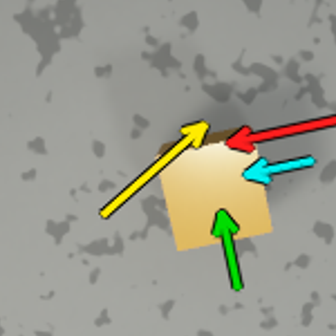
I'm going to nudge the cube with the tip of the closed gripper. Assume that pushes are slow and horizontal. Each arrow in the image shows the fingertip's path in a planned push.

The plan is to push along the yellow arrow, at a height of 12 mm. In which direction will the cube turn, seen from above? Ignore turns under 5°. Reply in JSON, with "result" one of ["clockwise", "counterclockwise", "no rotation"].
{"result": "clockwise"}
